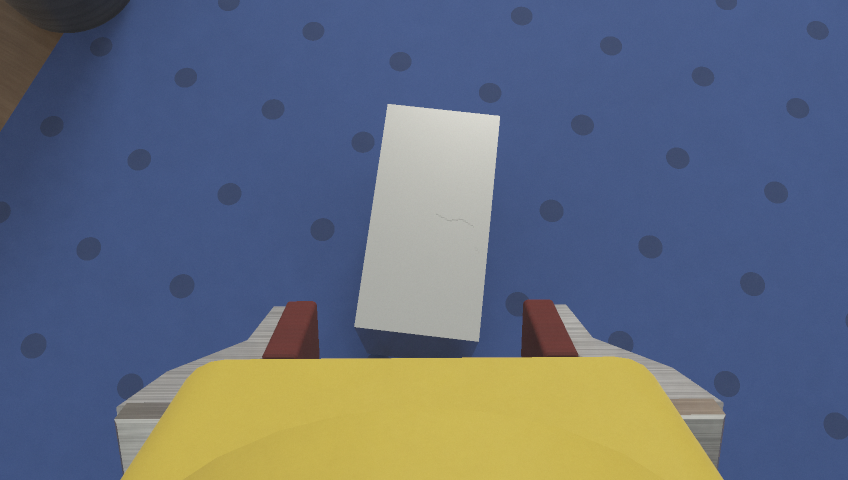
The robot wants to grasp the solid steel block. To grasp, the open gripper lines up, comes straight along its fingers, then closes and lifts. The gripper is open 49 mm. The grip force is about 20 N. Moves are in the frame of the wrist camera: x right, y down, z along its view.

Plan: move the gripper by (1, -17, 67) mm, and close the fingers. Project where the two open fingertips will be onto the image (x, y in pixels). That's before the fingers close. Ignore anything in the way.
(352, 254) and (497, 253)

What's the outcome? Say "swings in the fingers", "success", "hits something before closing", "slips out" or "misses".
success
